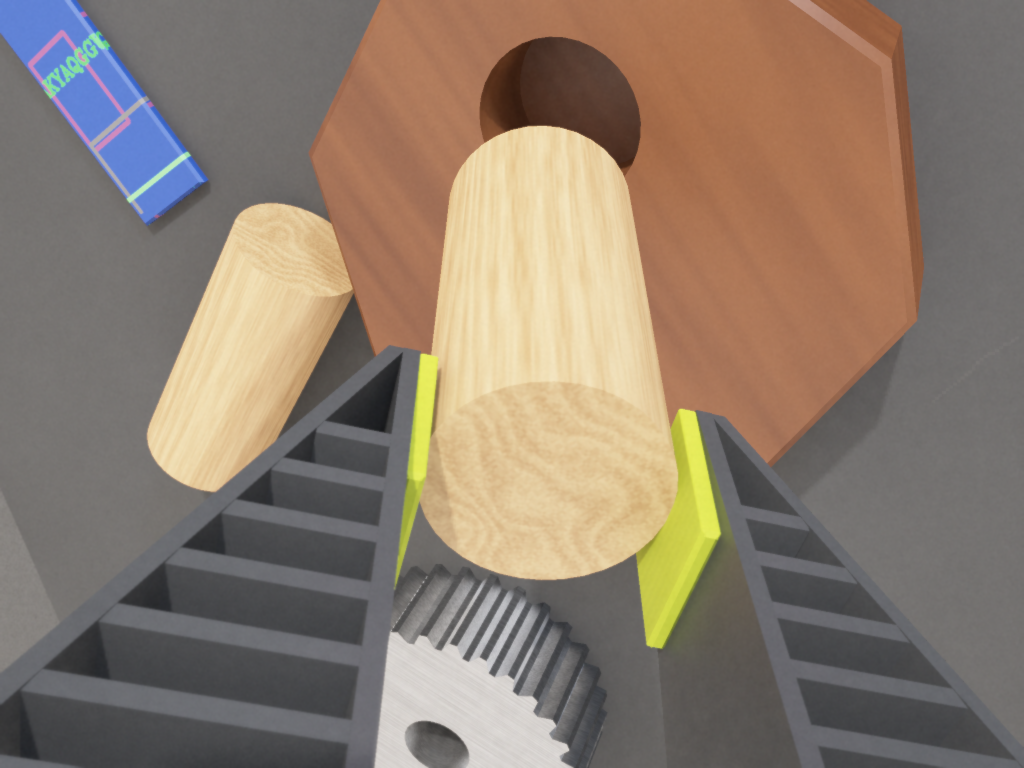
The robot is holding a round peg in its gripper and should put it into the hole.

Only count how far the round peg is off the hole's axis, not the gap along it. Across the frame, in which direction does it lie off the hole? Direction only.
right
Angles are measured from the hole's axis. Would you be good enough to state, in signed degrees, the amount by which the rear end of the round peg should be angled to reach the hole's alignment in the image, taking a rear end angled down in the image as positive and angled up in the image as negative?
-5°
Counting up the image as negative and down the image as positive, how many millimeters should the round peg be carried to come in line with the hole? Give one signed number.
-6 mm
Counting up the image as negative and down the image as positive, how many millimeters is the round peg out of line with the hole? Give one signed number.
+6 mm
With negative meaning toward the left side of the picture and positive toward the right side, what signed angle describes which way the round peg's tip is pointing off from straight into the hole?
-20°
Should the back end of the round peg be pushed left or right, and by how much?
Left, 20°
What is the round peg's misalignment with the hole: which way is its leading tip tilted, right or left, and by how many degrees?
Left, 20 degrees
